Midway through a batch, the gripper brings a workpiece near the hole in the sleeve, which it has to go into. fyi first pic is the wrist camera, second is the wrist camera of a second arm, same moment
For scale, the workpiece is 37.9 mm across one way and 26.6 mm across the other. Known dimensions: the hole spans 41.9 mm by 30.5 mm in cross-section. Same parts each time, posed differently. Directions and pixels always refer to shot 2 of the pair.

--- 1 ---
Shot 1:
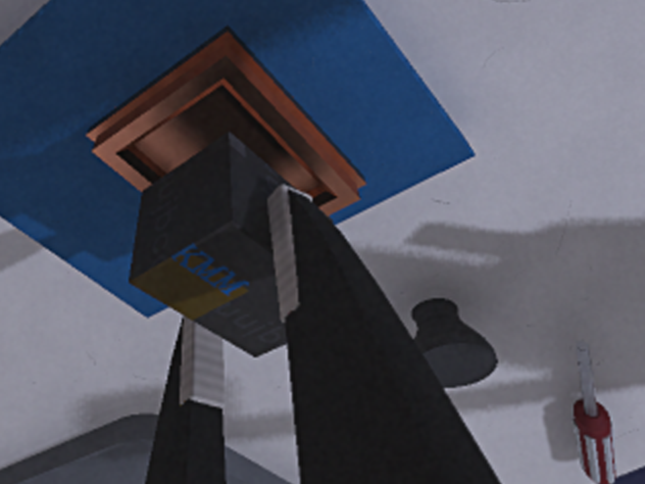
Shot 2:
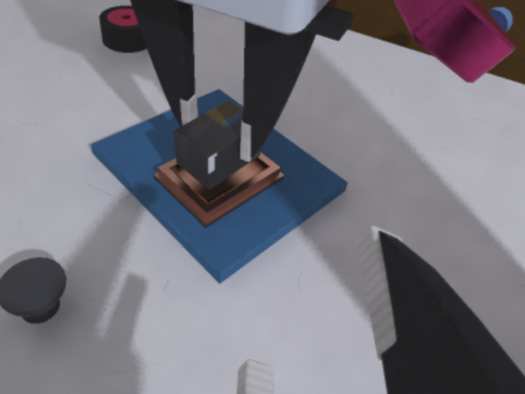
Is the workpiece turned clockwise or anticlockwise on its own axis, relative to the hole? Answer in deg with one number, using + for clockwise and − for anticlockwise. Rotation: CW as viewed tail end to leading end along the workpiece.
-2
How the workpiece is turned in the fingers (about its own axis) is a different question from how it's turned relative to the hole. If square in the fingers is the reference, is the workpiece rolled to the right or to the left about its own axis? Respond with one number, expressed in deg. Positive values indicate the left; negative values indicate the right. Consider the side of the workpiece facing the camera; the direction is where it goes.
18
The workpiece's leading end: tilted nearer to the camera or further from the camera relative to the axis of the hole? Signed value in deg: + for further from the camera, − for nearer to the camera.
2
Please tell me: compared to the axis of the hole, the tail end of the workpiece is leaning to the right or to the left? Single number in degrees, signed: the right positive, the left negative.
-2
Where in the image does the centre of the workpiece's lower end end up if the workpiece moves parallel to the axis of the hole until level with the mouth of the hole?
(218, 170)
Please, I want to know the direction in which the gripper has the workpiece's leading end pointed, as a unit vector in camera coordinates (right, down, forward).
[-0.08, 0.72, 0.69]

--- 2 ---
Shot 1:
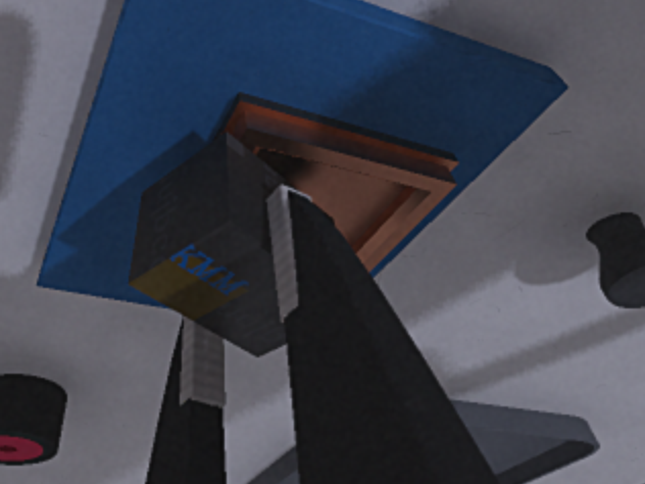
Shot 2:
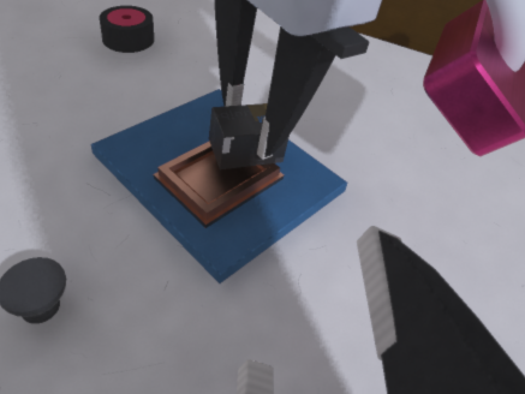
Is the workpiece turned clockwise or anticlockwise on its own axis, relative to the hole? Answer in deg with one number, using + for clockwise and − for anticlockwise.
25
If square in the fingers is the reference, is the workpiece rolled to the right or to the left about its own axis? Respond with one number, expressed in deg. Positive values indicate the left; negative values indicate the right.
17
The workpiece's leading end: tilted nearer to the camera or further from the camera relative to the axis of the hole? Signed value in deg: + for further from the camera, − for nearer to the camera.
0
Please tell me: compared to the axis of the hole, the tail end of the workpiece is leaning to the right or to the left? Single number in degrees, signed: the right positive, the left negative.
3
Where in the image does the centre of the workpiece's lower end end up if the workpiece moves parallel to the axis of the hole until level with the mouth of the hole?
(245, 152)
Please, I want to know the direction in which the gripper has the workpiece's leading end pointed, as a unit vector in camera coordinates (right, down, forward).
[-0.17, 0.74, 0.65]
